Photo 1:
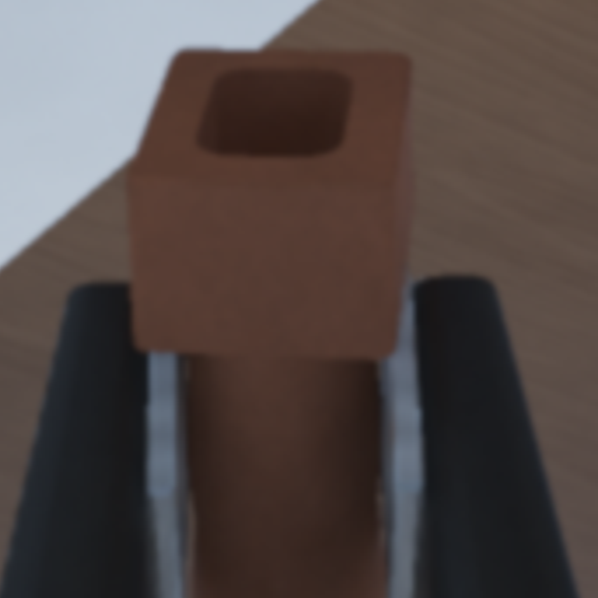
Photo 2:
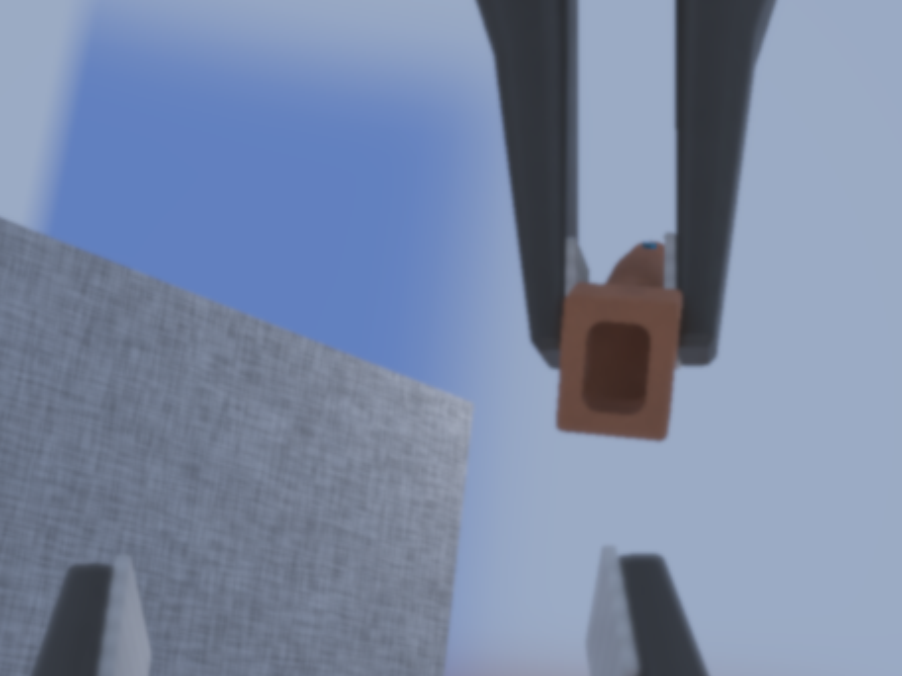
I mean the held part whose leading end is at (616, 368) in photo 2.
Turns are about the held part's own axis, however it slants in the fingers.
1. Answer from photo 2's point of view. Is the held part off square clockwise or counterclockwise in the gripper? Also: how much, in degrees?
clockwise, 7°
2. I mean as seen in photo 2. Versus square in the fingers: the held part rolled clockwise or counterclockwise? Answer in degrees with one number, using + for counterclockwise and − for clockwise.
-7
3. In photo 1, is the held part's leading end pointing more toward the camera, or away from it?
toward
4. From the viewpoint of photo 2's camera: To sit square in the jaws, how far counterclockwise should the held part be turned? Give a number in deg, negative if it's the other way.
7
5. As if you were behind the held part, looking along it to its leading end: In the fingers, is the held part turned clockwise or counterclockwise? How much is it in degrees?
counterclockwise, 7°
